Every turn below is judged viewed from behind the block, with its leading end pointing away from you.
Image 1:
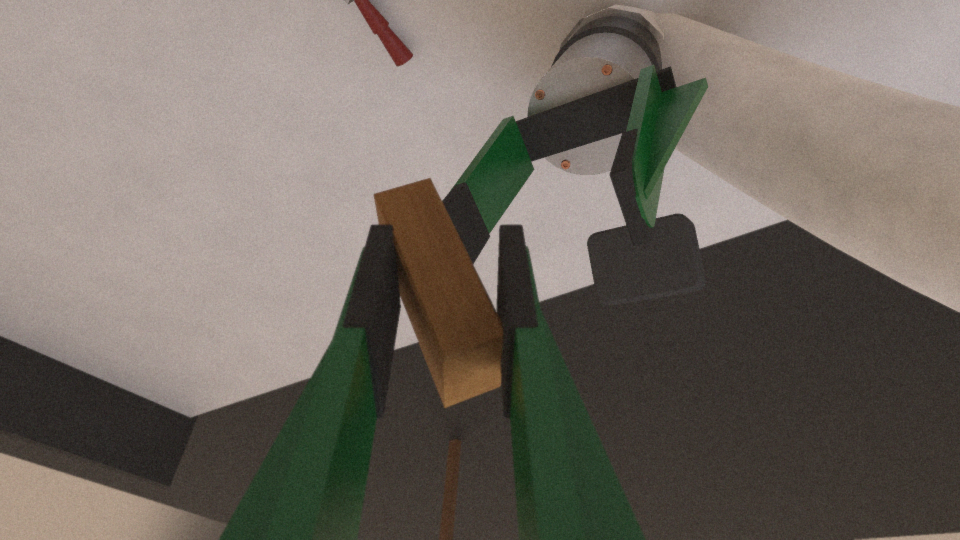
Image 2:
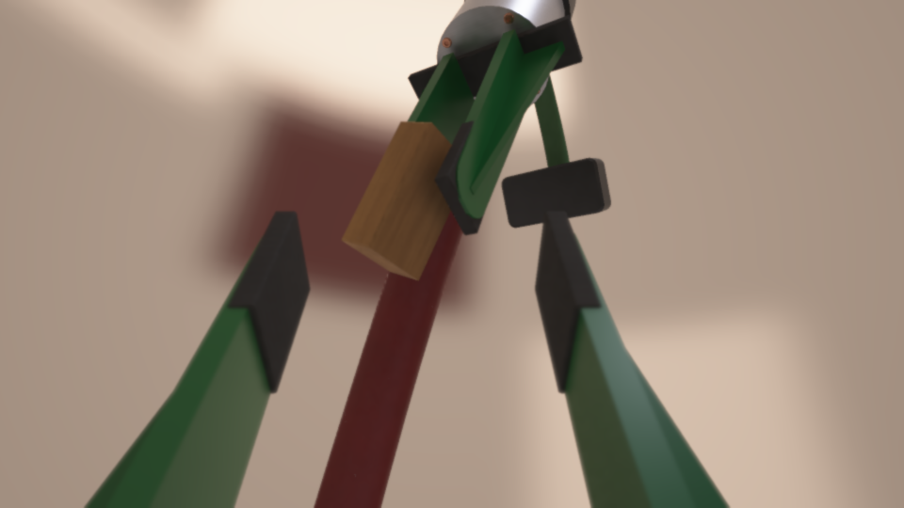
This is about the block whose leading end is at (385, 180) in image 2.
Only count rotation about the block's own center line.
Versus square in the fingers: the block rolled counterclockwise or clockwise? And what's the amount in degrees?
Counterclockwise, 22°
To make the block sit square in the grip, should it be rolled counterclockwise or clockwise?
Clockwise
